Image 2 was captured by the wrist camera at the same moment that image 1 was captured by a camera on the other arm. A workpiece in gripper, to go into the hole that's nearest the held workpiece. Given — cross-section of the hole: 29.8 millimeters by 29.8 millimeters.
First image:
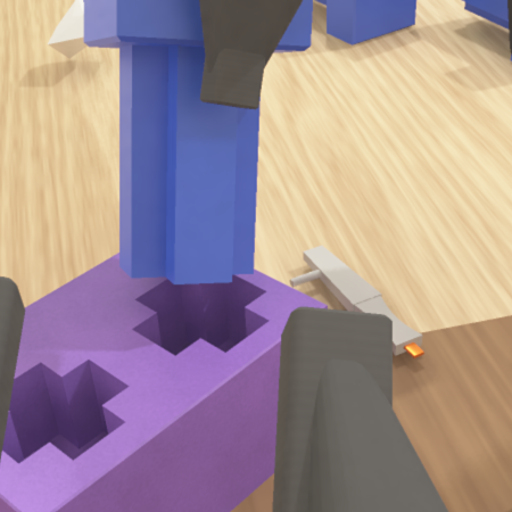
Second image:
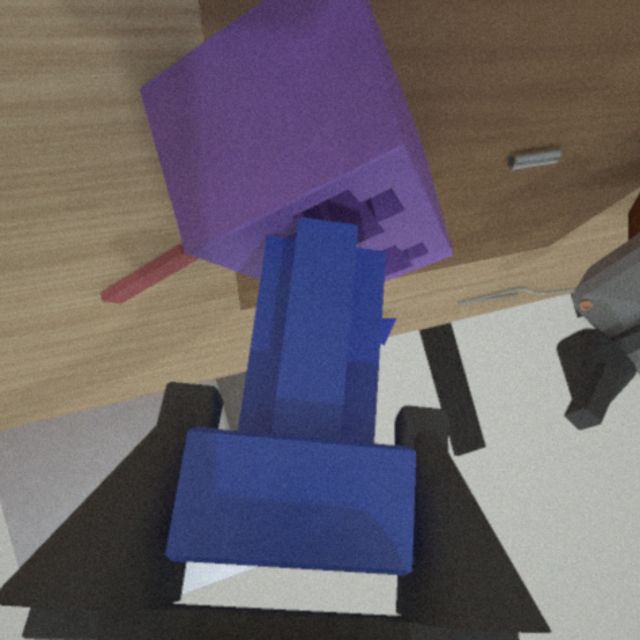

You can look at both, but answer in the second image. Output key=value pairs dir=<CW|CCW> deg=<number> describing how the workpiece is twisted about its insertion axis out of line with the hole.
dir=CW deg=28
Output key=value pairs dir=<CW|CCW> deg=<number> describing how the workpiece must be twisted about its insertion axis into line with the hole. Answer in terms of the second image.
dir=CCW deg=28
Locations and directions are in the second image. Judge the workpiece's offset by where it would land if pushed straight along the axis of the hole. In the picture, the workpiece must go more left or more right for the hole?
More right
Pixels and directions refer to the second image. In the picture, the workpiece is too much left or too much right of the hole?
Too much left
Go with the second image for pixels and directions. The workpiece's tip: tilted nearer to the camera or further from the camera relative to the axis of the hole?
further
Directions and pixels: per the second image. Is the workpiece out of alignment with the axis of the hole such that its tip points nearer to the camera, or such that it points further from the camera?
further
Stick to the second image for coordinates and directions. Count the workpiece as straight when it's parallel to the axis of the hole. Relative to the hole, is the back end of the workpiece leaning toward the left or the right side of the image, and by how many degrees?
Toward the left side, 18 degrees
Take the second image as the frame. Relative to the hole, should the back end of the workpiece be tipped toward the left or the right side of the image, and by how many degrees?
Toward the right side, 18 degrees
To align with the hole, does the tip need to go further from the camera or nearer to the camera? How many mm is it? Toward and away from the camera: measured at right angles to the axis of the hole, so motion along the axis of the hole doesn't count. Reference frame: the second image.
further, 0.4 mm
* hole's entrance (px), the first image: (200, 309)
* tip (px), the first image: (186, 270)
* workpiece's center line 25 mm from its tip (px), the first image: (188, 160)
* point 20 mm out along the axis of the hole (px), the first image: (193, 237)
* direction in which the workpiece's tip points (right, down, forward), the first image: [-0.04, 0.97, 0.25]
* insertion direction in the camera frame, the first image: [0.04, 0.78, 0.62]
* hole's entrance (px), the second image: (343, 225)
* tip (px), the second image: (326, 259)
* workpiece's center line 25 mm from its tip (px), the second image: (316, 351)
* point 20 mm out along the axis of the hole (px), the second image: (365, 301)
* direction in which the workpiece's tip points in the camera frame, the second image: [0.07, -0.96, 0.26]
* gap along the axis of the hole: 7.2 mm
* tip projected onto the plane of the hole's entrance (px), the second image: (318, 232)
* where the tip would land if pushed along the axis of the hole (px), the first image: (189, 294)
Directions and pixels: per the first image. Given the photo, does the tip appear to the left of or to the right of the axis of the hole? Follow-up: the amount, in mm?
left, 2.3 mm
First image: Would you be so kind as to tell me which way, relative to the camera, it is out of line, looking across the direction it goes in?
Away from the camera
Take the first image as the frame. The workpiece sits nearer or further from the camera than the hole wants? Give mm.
Further, 6.2 mm.
